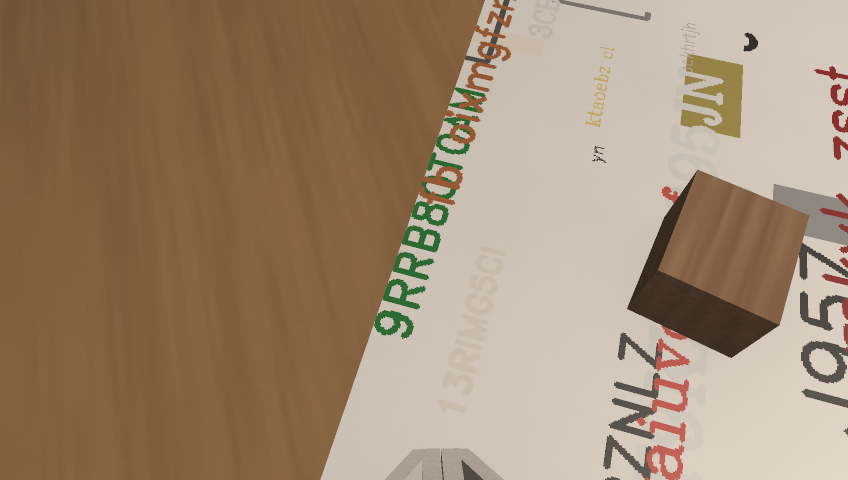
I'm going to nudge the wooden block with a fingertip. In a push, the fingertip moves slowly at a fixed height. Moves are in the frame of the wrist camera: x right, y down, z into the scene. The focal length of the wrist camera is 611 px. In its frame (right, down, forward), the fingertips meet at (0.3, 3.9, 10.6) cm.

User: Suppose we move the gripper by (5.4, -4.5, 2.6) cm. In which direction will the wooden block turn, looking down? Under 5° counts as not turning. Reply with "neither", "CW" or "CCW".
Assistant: CW
